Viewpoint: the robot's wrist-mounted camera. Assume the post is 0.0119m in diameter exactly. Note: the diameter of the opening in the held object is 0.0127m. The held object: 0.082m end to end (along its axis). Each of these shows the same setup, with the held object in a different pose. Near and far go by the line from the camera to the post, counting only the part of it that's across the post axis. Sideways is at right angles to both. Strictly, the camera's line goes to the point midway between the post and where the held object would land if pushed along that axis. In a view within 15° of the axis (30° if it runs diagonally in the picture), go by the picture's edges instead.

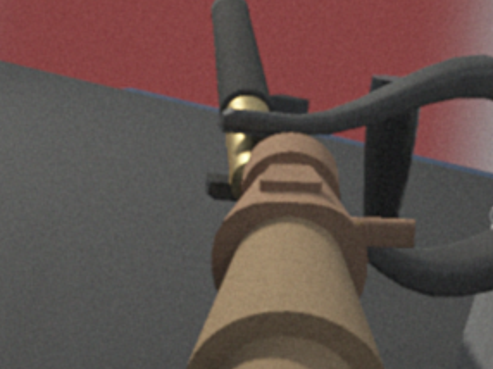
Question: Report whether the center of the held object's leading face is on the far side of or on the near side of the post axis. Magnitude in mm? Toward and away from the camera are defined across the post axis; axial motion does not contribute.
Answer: 1.7 mm to the near side
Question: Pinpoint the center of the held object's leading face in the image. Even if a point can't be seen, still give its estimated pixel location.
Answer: (290,176)
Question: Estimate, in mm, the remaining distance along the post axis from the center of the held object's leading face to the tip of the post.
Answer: 1.3 mm

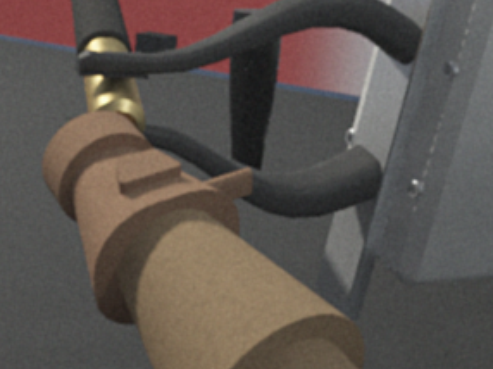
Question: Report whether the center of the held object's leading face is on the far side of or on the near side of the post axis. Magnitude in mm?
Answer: 2.3 mm to the near side
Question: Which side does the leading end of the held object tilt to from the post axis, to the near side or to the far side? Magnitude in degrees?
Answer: 7° to the near side
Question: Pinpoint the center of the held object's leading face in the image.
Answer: (90,155)
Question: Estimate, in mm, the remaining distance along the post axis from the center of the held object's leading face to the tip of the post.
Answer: 14.0 mm

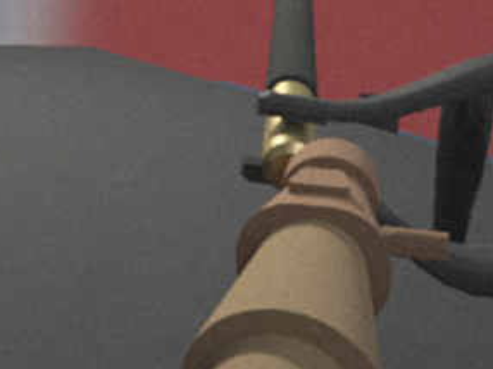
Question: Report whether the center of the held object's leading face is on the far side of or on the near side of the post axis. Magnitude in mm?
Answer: 2.0 mm to the far side
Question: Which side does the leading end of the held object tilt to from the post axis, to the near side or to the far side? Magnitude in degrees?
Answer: 1° to the far side
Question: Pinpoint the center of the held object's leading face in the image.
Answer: (332,181)
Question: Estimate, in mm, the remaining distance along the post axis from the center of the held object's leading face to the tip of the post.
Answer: 1.5 mm

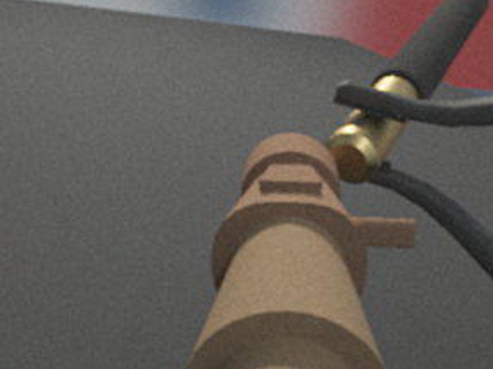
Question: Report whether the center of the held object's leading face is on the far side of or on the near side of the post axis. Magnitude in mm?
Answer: 8.9 mm to the far side
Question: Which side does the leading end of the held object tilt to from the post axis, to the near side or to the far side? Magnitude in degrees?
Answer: 12° to the far side
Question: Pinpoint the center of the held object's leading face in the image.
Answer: (290,176)
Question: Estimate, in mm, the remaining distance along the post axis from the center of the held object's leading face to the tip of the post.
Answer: 4.6 mm

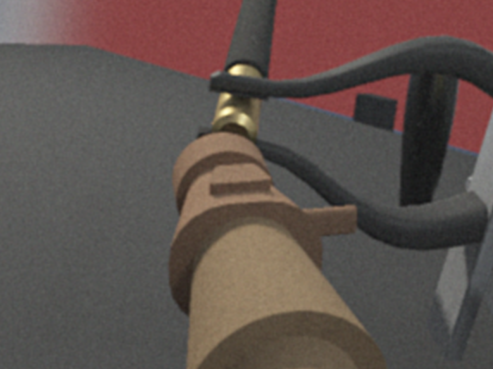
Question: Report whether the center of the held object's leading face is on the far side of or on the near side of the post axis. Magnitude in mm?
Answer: 6.4 mm to the near side
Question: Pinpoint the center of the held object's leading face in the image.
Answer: (219,176)
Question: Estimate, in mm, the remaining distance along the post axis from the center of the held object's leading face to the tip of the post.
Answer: 35.3 mm

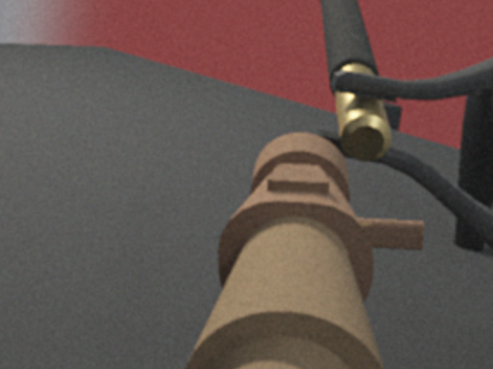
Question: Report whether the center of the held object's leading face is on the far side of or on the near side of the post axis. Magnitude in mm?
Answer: 1.9 mm to the near side
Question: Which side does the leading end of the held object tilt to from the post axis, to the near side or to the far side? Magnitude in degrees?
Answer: 0°
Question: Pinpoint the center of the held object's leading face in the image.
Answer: (301,175)
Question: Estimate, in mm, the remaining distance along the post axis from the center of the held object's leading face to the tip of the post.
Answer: 18.7 mm

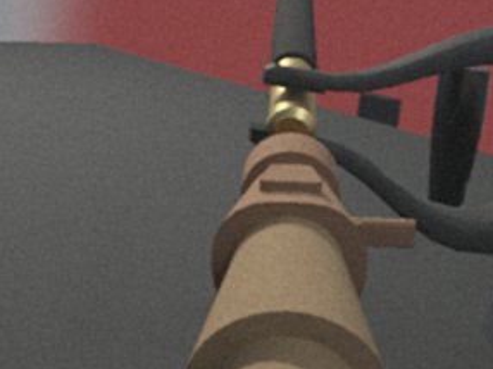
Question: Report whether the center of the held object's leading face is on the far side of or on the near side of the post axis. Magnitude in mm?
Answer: 0.0 mm
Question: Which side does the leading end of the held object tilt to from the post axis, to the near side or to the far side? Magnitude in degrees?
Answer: 0°
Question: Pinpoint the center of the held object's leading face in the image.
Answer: (290,176)
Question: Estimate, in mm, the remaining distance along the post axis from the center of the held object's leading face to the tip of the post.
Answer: 22.7 mm

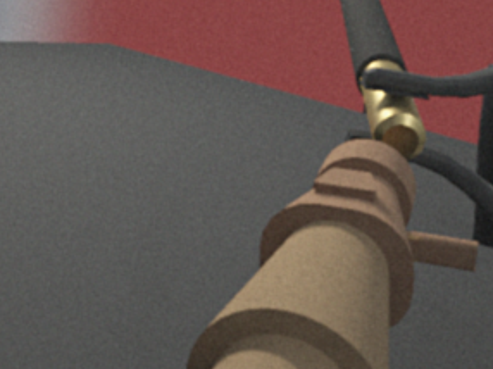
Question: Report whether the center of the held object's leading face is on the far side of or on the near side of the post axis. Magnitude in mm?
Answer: 1.1 mm to the far side
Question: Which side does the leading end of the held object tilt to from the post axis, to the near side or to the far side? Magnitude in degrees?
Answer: 4° to the far side
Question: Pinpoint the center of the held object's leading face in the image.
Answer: (367,183)
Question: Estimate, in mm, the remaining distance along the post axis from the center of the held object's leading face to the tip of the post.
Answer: 14.5 mm
